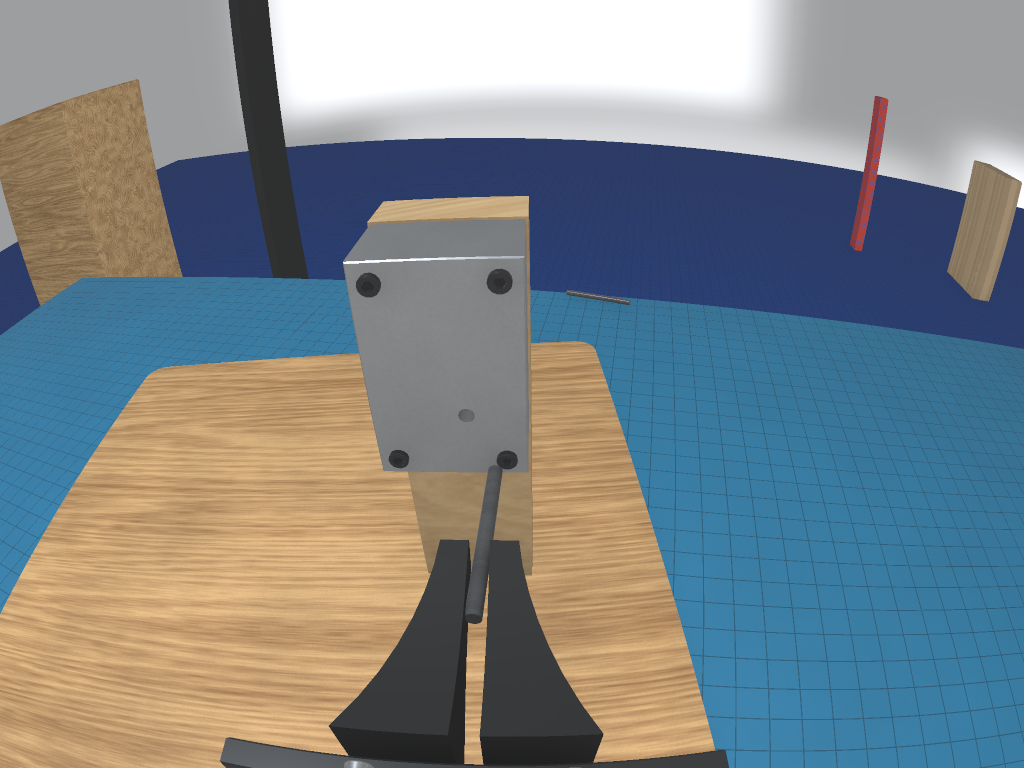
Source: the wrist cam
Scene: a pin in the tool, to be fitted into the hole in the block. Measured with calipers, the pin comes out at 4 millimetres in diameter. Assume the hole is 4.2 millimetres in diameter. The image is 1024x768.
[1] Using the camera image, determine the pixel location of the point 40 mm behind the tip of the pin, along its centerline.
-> [477, 591]
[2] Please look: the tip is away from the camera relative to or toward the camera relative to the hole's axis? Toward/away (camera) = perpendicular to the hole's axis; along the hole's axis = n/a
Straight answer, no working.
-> Away
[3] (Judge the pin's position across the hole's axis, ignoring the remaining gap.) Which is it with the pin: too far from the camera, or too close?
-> Too far from the camera, 17.5 mm.
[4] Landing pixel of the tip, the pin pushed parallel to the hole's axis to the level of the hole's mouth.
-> [495, 470]
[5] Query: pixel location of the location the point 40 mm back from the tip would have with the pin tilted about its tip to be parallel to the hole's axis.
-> [486, 592]
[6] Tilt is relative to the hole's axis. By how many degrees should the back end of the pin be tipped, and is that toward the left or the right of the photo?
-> 3°, toward the right.
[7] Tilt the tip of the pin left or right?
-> Left
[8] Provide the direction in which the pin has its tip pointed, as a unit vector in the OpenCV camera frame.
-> [0.08, -0.57, 0.82]
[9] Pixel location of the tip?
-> [495, 470]
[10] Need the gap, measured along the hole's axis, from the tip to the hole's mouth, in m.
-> 0.0003 m
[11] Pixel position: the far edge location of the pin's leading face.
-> [494, 475]
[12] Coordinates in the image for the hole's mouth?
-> [466, 415]
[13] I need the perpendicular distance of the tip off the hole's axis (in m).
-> 0.0197 m
